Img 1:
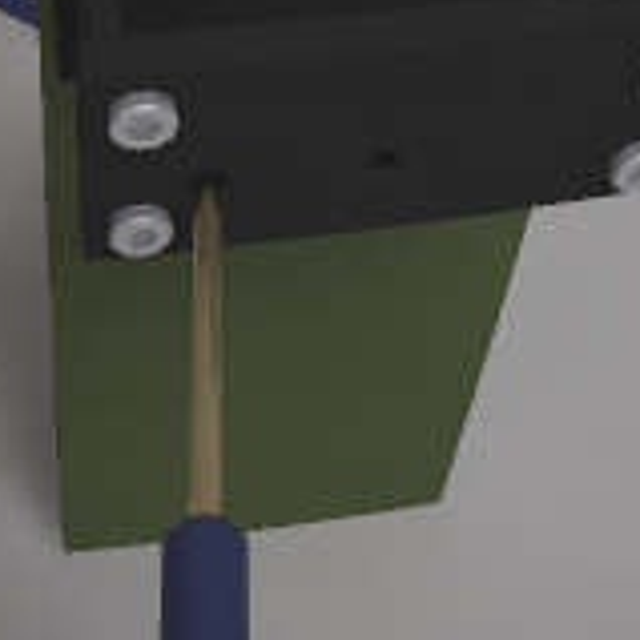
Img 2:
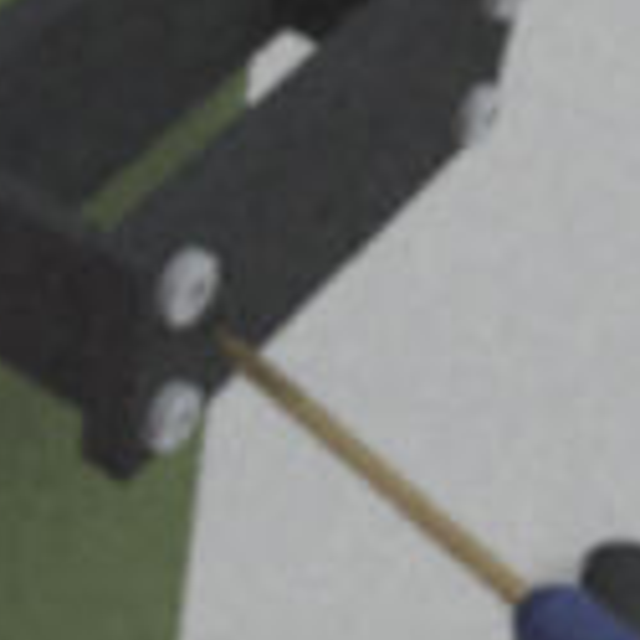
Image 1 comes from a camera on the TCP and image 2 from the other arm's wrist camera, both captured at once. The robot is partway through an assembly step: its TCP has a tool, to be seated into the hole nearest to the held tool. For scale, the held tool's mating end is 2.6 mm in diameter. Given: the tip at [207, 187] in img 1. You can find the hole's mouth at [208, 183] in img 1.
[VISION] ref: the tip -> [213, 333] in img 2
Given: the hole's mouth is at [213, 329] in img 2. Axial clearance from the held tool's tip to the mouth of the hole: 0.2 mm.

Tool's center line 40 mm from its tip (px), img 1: [205, 562]
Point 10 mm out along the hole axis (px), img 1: [225, 264]
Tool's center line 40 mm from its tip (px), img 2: [561, 632]
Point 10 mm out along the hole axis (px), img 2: [306, 383]
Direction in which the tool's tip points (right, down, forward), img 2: [-0.63, -0.59, 0.51]
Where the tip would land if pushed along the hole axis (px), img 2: [212, 332]
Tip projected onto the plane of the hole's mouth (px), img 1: [207, 185]

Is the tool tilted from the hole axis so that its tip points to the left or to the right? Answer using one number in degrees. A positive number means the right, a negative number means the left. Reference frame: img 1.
10.1

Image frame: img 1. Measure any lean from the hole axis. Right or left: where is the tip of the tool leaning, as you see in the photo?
right

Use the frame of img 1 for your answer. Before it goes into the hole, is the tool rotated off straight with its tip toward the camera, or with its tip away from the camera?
It's rotated with its tip toward the camera.
